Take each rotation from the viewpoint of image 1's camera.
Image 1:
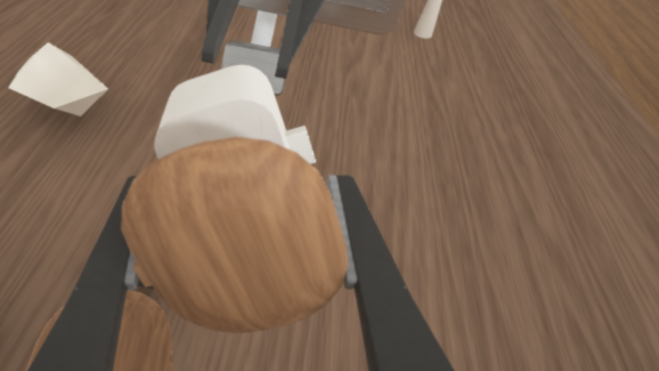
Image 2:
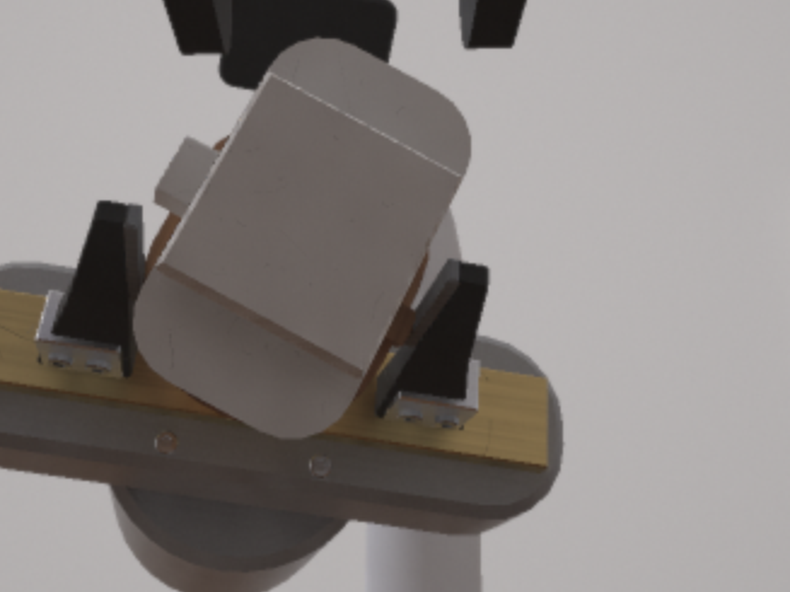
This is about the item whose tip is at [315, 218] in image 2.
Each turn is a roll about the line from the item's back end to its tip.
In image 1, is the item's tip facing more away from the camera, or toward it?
away
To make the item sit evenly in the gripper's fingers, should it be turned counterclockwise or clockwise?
clockwise
